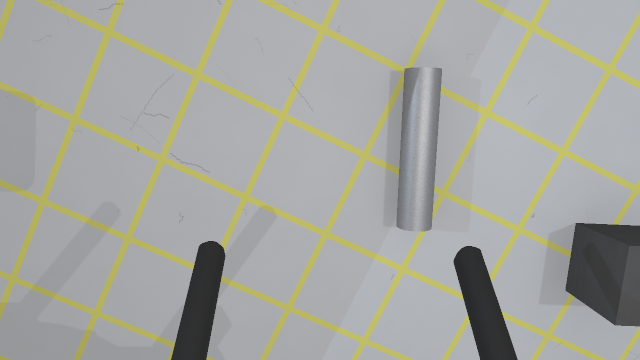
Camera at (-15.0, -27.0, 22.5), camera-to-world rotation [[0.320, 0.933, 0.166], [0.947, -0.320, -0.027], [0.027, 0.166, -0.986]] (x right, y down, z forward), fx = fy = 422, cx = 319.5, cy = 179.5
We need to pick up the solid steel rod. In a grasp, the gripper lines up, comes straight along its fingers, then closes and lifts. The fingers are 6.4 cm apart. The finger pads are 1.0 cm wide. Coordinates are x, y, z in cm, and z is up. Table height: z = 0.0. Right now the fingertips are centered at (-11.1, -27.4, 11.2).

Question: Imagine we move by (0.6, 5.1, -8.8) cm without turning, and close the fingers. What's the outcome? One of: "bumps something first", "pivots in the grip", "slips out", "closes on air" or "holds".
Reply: closes on air

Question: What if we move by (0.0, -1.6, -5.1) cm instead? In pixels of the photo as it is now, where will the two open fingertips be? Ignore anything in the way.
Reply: (212, 219) and (372, 222)

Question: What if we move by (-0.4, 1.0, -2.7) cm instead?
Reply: (263, 202) and (450, 206)

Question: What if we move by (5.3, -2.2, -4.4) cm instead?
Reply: (243, 349) and (401, 351)

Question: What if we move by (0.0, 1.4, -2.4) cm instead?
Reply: (280, 211) and (470, 215)
